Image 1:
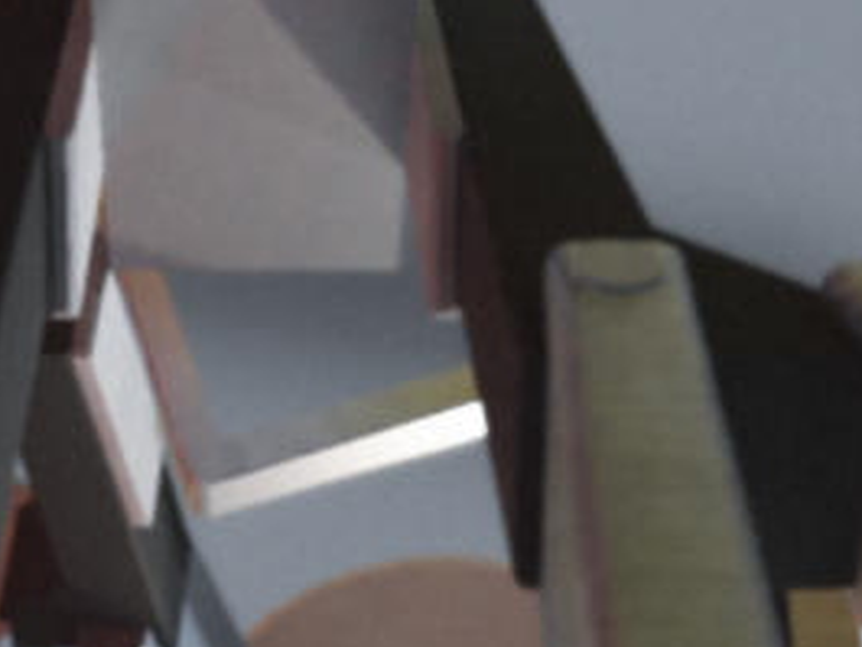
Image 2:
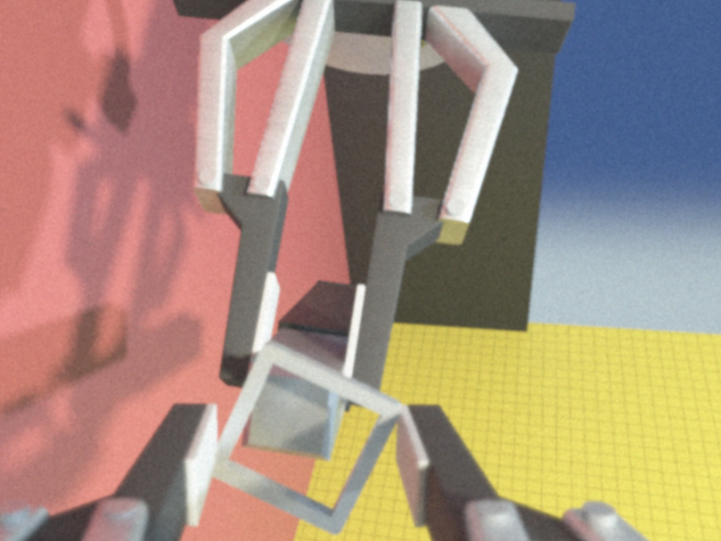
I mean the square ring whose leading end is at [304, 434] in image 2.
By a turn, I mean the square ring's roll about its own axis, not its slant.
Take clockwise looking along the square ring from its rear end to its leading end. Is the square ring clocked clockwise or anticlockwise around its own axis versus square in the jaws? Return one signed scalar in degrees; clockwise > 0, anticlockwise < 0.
24

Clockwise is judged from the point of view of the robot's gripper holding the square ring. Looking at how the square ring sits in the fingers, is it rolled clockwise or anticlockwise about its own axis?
clockwise

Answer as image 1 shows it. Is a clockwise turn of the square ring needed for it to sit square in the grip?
yes

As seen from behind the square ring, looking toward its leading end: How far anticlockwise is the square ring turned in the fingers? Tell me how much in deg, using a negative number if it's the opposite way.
-24
